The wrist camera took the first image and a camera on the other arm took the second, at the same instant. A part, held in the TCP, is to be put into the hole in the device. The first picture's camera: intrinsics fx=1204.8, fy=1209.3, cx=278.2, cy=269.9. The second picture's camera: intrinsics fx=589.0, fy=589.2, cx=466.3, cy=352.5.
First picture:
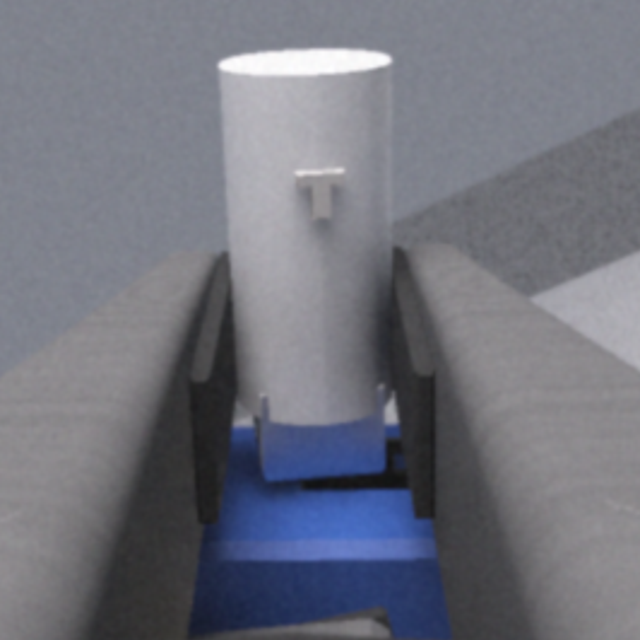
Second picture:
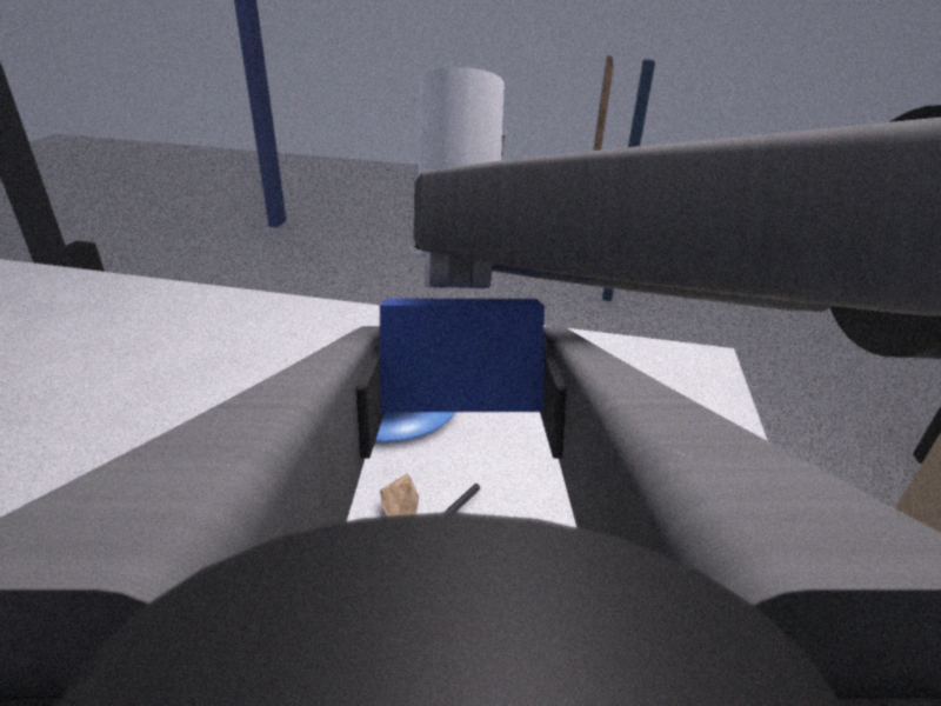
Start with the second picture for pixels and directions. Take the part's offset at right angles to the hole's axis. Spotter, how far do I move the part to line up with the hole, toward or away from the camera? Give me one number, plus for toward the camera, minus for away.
-6.1 mm
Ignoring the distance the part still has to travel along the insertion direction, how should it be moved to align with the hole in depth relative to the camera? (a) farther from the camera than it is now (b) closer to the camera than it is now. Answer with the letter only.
a
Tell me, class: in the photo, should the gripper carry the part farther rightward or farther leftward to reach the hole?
It should carry it farther leftward.
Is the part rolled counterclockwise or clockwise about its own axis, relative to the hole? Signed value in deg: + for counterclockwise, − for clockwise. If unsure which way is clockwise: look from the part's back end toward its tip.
+9
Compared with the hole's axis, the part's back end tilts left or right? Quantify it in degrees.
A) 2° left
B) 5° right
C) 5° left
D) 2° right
D
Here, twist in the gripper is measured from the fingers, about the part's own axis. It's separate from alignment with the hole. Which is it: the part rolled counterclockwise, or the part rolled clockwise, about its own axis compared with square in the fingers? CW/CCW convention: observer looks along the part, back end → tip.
Counterclockwise
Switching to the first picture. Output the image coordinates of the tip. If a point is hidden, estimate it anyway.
[316, 451]
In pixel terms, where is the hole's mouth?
[366, 462]
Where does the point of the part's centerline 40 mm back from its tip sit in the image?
[306, 128]
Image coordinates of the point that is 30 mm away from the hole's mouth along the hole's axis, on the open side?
[361, 228]
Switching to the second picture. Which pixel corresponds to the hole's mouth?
[447, 298]
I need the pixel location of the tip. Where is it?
[456, 287]
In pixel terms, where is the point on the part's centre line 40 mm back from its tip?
[461, 116]
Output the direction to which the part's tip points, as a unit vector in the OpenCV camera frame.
[-0.03, 1.00, 0.09]
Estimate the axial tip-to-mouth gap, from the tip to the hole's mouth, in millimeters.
2.6 mm
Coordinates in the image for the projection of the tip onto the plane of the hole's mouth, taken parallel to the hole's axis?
[456, 298]
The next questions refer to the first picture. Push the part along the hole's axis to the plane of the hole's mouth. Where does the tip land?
[317, 471]
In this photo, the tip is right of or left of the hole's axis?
Left
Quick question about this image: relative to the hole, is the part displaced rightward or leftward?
It's displaced leftward.
